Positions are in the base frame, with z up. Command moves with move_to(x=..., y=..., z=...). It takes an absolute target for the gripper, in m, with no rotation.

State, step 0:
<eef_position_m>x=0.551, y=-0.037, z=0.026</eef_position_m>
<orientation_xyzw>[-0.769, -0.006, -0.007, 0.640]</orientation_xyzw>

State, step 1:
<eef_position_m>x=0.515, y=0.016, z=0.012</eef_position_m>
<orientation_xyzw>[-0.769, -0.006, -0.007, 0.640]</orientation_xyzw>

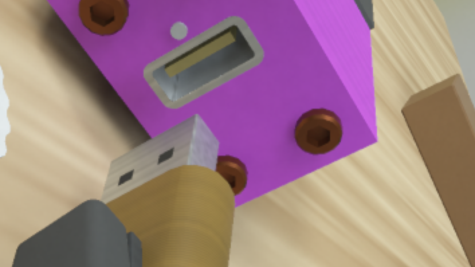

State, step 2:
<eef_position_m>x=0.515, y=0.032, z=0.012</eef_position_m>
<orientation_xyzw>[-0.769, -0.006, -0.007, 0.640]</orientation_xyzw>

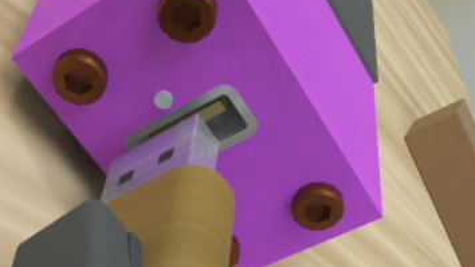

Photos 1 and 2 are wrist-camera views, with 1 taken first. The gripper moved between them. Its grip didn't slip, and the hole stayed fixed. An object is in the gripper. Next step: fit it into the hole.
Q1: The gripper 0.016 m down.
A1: move_to(x=0.515, y=0.032, z=-0.004)
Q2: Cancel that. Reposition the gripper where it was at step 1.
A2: move_to(x=0.515, y=0.016, z=0.012)
